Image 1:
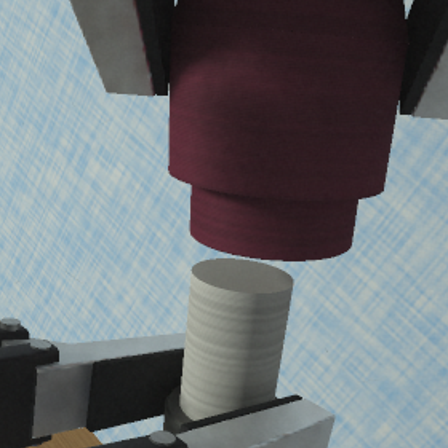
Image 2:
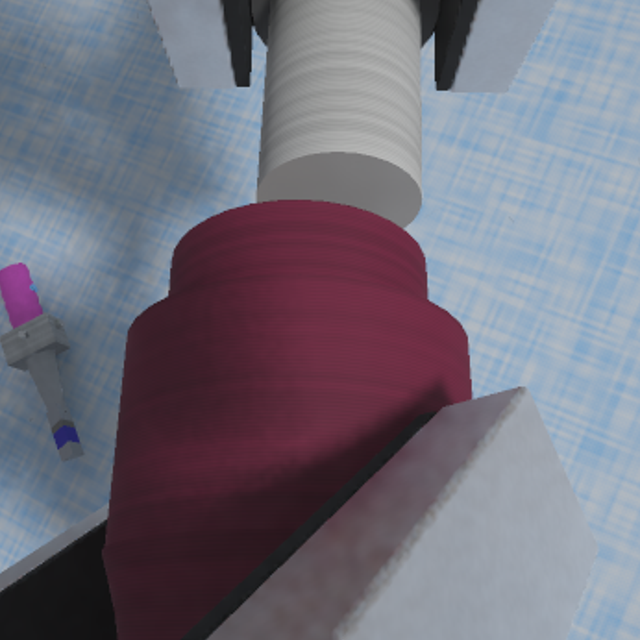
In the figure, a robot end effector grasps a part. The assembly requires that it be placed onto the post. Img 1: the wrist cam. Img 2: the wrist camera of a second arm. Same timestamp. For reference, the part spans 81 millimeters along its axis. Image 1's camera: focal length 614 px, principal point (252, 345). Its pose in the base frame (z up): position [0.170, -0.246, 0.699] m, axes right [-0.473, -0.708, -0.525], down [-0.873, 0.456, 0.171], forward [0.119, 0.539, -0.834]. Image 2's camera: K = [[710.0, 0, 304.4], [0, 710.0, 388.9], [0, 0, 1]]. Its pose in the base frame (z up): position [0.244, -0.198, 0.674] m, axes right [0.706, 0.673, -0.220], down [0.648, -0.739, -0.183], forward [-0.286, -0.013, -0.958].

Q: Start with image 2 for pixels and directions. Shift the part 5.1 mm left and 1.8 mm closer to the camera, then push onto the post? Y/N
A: No. That move goes the wrong way. Tilt the part's tail end 2° farther from the camera, pivoting on its leading end. Shift the part 5.1 mm right and 1.8 mm closer to the camera. Then slide it straight on.
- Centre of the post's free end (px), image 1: (242, 274)
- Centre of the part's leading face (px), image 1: (270, 236)
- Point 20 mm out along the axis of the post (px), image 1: (254, 185)
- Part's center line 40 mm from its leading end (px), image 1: (289, 29)
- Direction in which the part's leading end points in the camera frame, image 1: [-0.08, 0.90, 0.43]
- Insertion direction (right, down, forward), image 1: [-0.13, 0.90, 0.42]
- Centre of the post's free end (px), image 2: (338, 203)
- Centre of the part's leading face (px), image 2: (298, 273)
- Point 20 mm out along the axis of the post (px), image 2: (334, 335)
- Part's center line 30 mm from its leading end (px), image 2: (296, 486)
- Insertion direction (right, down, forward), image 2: [0.04, -0.95, 0.31]
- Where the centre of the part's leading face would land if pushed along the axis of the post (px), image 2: (302, 209)
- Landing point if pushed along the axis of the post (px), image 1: (264, 280)
